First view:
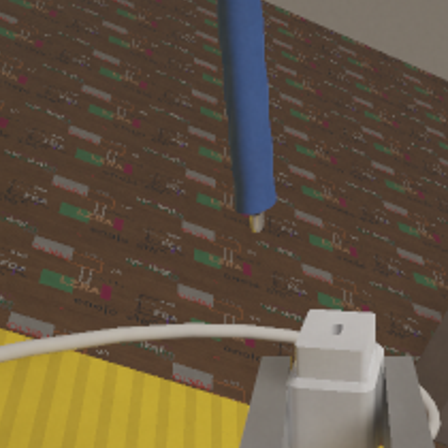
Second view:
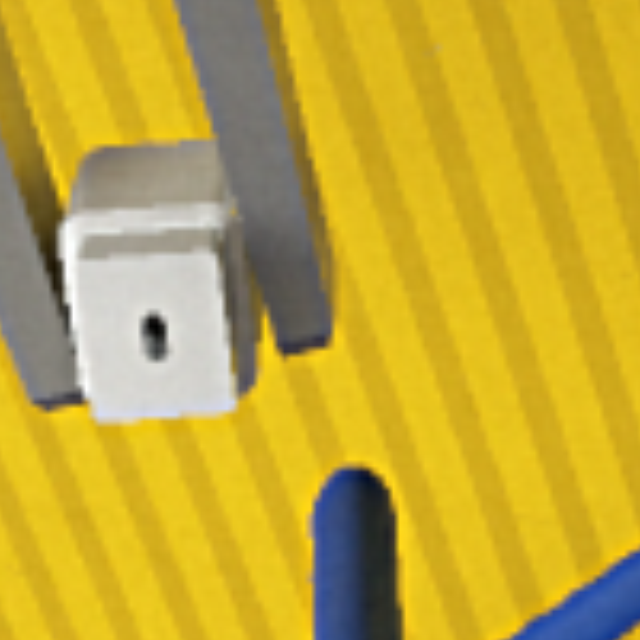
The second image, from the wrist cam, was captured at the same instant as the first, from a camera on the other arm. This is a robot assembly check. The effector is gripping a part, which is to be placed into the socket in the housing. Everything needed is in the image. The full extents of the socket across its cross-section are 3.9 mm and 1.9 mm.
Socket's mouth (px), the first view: (336, 329)
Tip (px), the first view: (257, 229)
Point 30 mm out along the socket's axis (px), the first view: (335, 146)
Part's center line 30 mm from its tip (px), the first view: (242, 41)
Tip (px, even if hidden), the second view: (352, 501)
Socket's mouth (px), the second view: (154, 337)
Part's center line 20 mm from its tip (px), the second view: (357, 612)
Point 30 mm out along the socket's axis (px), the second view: (127, 494)
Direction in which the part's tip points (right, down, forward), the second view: [-0.05, -0.53, 0.85]
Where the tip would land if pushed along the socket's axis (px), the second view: (354, 438)
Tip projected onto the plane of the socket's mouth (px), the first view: (261, 297)
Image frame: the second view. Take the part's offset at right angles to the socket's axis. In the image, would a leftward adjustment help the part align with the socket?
Yes
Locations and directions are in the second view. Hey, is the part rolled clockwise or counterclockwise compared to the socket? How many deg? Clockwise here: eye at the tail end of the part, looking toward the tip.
Can't tell exactly from this view: somewhere between 24° clockwise and 11° counterclockwise. A closer look or another angle would help.
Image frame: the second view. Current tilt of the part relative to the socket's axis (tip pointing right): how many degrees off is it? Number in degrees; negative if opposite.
-1
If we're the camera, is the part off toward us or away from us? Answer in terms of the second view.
away from us
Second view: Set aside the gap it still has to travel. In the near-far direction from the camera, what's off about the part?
It's too far from the camera.
